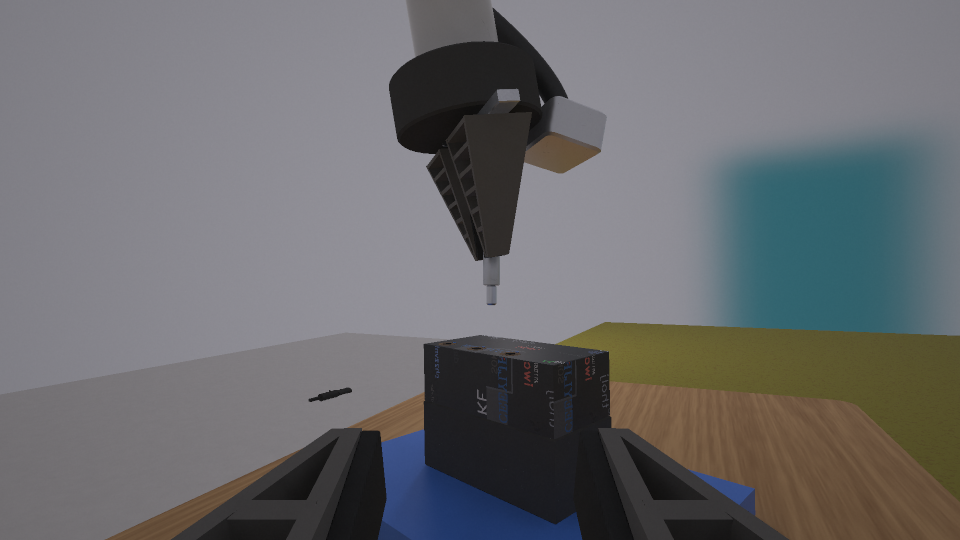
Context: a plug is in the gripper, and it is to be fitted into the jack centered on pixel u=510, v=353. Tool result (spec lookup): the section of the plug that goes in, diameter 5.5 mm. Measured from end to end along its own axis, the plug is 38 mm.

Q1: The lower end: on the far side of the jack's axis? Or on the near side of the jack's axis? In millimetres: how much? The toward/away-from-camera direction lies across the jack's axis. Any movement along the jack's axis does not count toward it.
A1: Can't tell exactly from this view: somewhere between 18 mm to the near side and 5 mm to the near side. I'd look again from closer, or from another side.
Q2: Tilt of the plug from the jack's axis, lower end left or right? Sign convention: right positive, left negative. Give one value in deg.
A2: -1
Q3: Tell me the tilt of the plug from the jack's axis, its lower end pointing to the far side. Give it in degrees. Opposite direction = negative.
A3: -5
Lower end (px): (491, 305)
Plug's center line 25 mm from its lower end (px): (491, 259)
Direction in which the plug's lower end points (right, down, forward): [0.00, 1.00, -0.08]
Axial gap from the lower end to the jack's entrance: 28 mm
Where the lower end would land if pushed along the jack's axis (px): (492, 357)
